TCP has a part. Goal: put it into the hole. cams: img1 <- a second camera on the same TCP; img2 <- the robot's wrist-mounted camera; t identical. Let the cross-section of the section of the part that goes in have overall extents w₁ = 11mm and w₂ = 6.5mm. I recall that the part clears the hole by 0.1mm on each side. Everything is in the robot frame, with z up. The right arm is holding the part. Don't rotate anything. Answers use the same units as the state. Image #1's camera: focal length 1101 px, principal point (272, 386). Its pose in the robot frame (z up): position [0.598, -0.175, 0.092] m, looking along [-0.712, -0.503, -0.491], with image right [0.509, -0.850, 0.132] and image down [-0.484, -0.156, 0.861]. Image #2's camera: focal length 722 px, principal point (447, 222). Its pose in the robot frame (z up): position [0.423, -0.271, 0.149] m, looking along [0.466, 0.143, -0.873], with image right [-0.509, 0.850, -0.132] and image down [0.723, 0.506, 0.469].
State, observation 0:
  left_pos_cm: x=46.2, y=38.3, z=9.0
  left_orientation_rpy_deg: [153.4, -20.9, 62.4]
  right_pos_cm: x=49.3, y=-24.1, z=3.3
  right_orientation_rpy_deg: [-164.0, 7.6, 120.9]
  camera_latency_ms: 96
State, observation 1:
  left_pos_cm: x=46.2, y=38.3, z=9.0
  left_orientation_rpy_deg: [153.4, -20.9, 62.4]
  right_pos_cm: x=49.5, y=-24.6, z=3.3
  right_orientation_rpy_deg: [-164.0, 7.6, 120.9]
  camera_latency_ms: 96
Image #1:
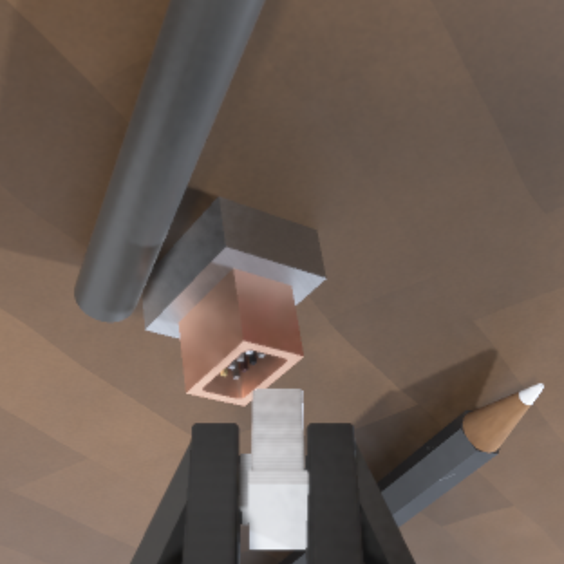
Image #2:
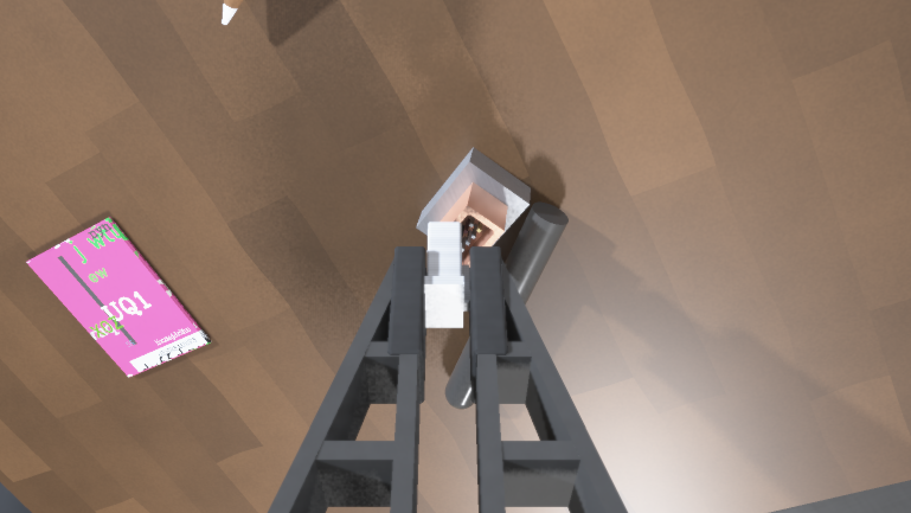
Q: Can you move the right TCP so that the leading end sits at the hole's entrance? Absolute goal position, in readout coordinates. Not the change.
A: x=49.6, y=-24.1, z=2.8
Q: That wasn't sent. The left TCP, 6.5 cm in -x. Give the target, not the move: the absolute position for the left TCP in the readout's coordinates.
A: x=39.7, y=38.3, z=9.0
